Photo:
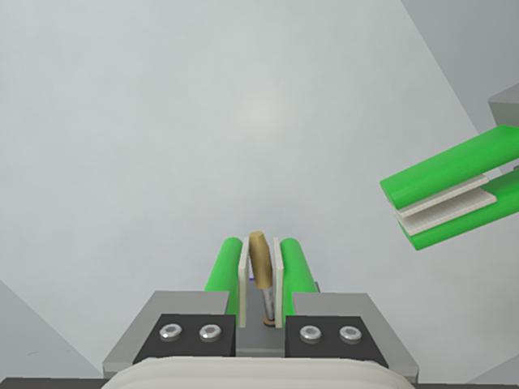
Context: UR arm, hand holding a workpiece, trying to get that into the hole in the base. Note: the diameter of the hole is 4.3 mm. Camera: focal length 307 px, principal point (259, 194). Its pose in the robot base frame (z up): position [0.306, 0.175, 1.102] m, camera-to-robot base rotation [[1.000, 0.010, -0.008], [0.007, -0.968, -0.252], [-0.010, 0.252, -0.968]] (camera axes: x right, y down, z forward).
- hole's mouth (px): (271, 318)
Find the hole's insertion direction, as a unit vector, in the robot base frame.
[0.00, -1.00, 0.00]
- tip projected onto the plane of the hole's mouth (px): (270, 323)
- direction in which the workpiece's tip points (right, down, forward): [0.16, 0.95, 0.26]
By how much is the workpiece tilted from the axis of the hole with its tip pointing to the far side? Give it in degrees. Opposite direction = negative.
1
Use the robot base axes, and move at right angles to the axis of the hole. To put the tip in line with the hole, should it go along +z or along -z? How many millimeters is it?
-z, 3.7 mm
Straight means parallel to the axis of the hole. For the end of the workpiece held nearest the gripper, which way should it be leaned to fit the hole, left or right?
right
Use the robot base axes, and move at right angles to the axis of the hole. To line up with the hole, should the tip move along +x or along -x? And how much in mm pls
+x, 0.5 mm
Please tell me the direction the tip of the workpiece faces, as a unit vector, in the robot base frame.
[0.16, -0.99, -0.01]
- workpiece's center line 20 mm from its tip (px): (264, 279)
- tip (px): (270, 318)
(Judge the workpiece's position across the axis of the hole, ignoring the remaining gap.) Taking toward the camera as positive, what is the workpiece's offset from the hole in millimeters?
3.7 mm
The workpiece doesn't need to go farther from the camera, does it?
Yes, it does.
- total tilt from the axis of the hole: 9°
